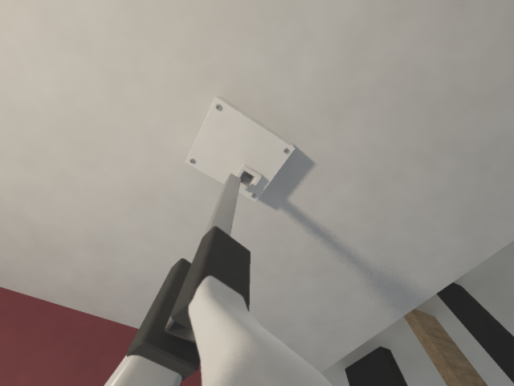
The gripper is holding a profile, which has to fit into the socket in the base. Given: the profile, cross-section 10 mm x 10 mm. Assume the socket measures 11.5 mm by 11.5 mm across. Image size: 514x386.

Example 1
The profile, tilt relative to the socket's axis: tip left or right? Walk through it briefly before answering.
Tip at [232, 180]
50 mm back along its center line: [223, 211]
If it were straight, that would be at [218, 216]
The difference has a component of 3.5 px right
At about 1.77 px/mm, that's 3.5 / 1.77 = 2.0 mm
Its rear end leans asin(2.0 / 50) = 2° that way, so its tip points left
Answer: Left

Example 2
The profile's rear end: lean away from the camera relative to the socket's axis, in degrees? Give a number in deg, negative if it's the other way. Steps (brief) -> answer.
If it were straight, the profile would be seen about 26° from end-on
It's seen about 21° from end-on
Its rear end leans 26 - 21 = 5° towards the camera, so its tip points away from the camera
Answer: -5

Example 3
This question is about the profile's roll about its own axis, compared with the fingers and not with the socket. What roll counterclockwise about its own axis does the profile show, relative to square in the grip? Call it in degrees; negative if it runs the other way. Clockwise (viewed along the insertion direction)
12
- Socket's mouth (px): [246, 179]
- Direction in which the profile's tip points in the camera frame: [0.00, -0.36, 0.93]
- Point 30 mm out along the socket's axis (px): [242, 196]
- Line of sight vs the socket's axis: 25 degrees
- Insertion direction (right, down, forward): [0.06, -0.43, 0.90]
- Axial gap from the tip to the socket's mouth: 13.1 mm
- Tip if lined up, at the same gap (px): [245, 186]
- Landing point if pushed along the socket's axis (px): [235, 174]
